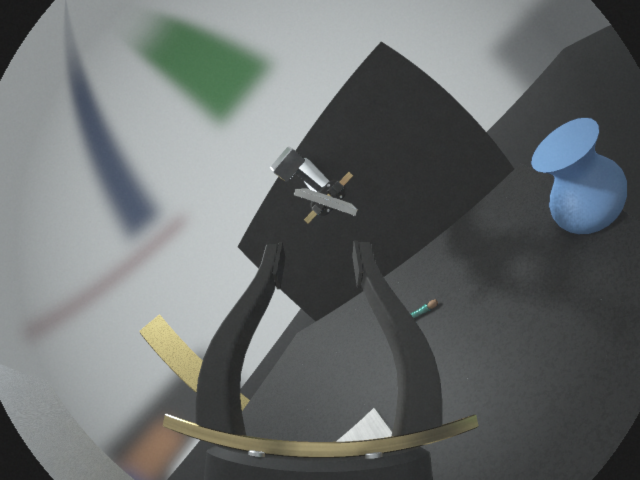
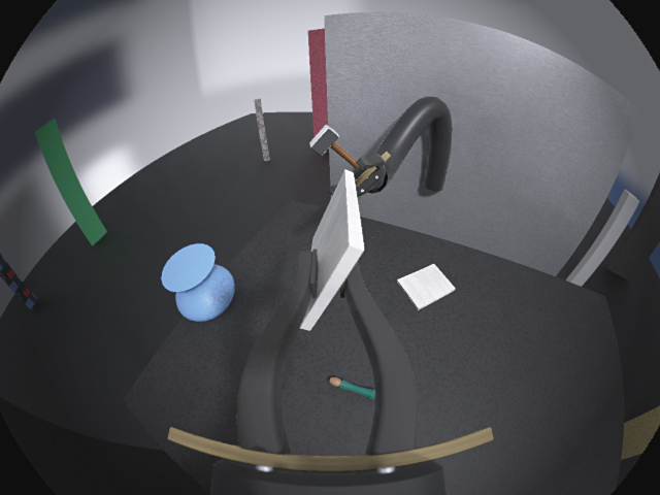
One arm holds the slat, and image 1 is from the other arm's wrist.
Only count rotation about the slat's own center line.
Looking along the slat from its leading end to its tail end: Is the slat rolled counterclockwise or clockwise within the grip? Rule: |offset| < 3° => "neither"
counterclockwise
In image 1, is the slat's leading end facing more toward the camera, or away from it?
toward
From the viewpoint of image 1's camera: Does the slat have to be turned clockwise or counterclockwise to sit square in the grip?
clockwise
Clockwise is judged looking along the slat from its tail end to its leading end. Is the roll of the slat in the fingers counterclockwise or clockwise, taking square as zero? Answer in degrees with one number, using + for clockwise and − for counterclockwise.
+24
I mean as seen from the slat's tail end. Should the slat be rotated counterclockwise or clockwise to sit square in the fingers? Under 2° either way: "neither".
counterclockwise
